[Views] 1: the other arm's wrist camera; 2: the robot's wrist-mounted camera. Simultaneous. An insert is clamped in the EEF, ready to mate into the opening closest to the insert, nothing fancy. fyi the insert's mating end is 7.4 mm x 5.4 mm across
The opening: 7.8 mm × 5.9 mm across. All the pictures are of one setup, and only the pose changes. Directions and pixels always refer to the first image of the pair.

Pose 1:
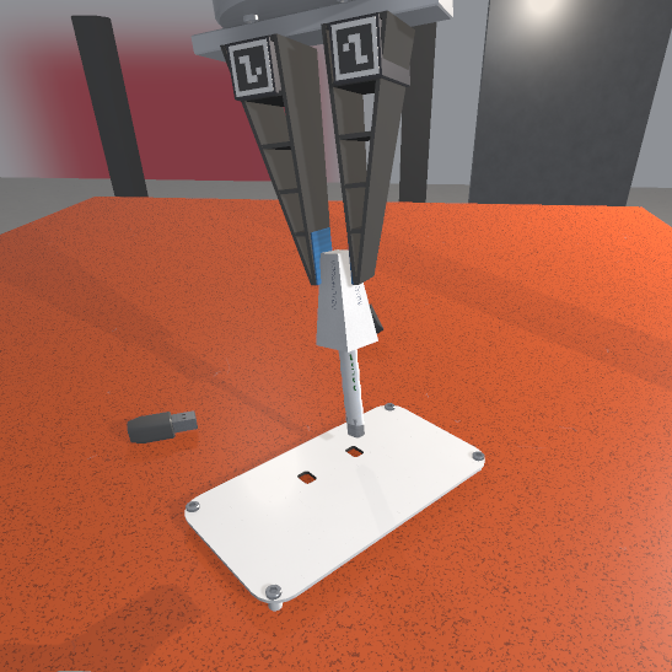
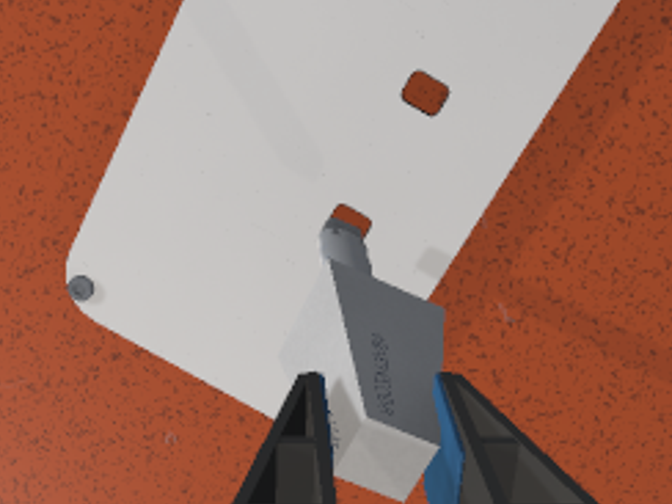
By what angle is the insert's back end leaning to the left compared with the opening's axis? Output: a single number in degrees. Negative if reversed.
+5
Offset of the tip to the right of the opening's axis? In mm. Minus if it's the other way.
+1
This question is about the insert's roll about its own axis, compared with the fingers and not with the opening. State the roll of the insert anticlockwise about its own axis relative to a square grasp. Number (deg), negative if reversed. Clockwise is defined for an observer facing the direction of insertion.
-24
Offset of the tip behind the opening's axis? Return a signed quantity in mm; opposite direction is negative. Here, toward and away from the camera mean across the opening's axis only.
-1
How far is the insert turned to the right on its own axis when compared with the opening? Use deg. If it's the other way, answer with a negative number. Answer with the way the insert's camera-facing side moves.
+3
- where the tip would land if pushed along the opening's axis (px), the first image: (356, 452)
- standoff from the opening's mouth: 11 mm

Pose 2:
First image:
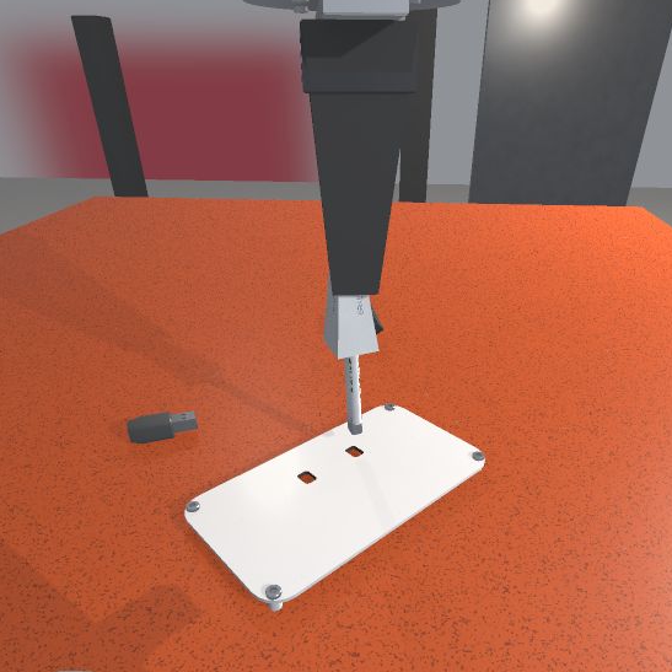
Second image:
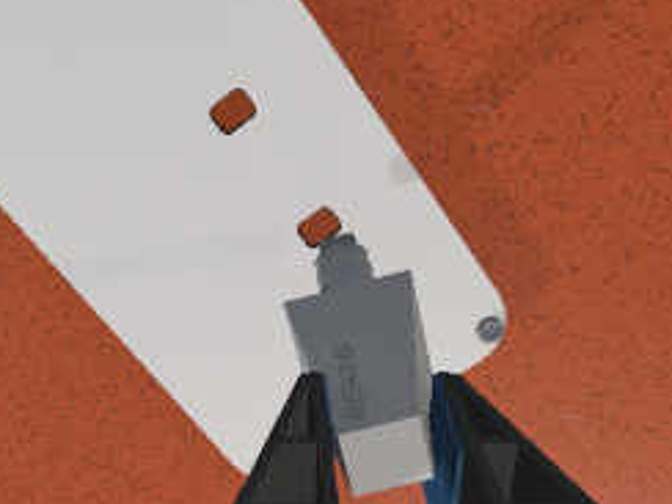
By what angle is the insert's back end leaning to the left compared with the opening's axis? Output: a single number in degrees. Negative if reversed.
+2
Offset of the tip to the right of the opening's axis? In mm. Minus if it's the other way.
0
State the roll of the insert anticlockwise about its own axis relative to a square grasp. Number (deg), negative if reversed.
+15
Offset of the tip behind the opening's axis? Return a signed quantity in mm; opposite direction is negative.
+3
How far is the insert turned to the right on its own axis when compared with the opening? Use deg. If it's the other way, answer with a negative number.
-22
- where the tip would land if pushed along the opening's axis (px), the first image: (355, 447)
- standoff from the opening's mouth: 10 mm

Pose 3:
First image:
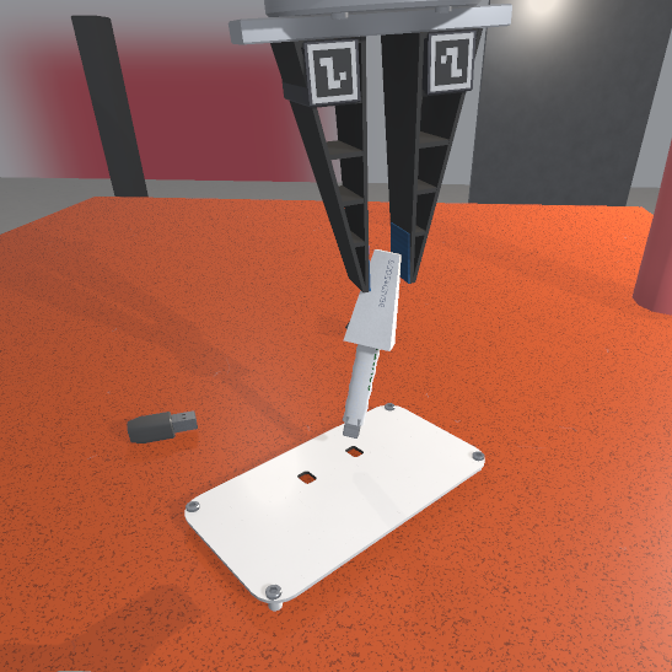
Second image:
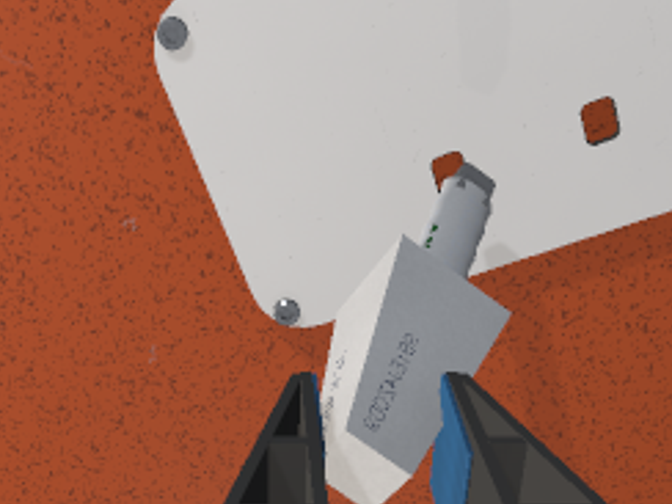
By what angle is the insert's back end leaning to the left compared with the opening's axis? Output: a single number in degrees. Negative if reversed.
-12
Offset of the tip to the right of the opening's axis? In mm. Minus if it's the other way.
-2
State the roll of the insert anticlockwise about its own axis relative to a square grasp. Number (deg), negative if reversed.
-30
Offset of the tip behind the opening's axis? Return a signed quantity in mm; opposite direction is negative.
-3
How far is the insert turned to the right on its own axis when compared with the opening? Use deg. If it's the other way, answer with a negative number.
+37
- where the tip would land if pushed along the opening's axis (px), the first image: (350, 455)
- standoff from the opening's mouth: 12 mm
